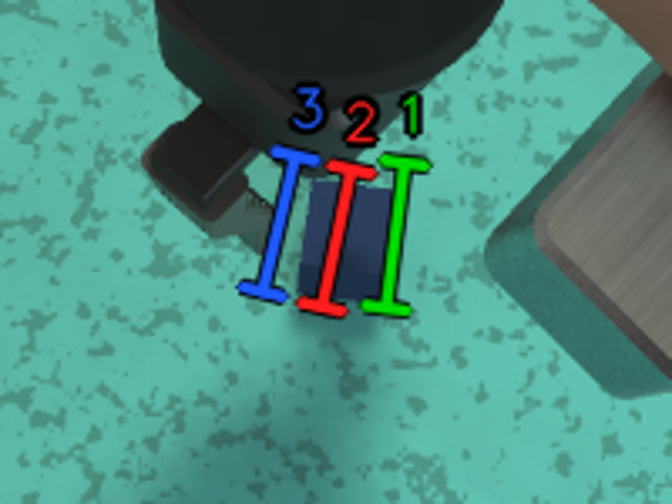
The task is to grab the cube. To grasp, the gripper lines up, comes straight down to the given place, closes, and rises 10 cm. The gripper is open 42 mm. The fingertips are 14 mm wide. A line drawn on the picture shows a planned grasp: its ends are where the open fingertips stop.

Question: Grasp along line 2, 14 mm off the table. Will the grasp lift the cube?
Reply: Yes.
